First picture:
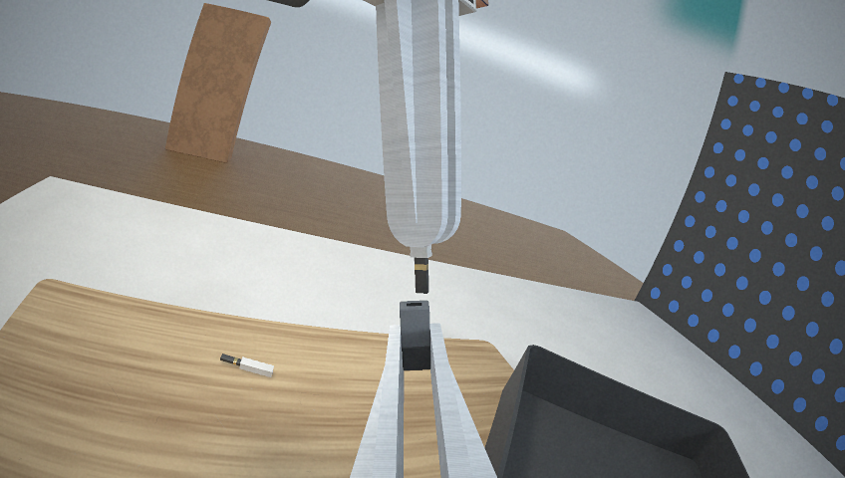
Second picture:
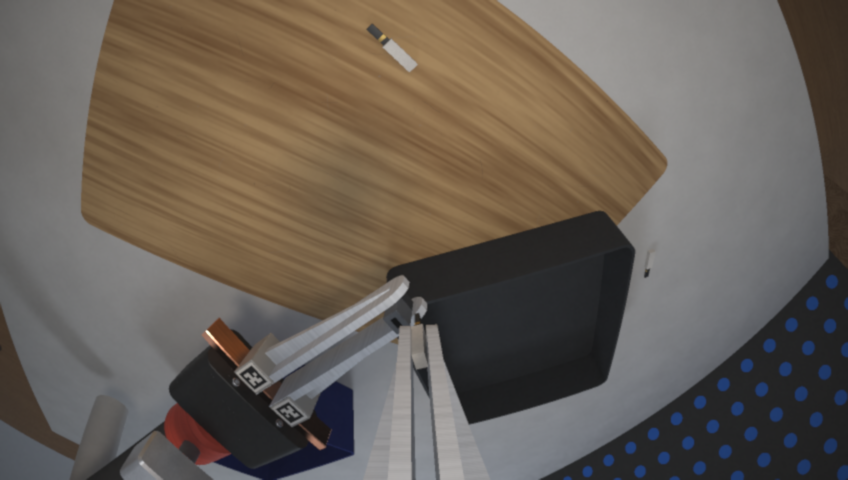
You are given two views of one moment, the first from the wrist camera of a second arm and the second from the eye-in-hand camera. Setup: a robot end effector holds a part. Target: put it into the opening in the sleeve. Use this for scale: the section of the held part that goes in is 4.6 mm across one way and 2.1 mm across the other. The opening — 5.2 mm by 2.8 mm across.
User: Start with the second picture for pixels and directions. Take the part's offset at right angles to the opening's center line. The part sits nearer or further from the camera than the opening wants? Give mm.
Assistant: Nearer, 4.3 mm.
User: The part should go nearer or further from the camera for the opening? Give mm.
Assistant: Further, 4.3 mm.
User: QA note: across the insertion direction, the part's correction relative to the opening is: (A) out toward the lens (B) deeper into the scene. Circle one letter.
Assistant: B
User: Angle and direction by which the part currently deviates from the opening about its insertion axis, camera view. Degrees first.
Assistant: 23° clockwise
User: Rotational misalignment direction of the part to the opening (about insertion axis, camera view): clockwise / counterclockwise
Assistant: clockwise
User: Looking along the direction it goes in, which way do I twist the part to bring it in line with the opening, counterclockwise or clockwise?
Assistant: Twist it 23° counterclockwise.
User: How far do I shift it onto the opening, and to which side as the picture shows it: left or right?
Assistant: 8.5 mm to the left
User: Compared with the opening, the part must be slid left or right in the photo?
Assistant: Left
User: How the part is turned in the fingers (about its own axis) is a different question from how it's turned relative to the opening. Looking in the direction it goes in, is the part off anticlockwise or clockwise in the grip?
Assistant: anticlockwise
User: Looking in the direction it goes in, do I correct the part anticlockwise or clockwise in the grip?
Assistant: clockwise
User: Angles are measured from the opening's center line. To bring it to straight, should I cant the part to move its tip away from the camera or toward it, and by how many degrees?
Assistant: Tip toward the camera, 3°
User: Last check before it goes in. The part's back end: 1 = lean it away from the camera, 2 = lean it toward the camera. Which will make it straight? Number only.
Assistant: 1
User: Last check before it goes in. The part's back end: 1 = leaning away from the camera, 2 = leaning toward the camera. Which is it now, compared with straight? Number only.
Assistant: 2
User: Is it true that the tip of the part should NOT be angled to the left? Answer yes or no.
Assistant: yes
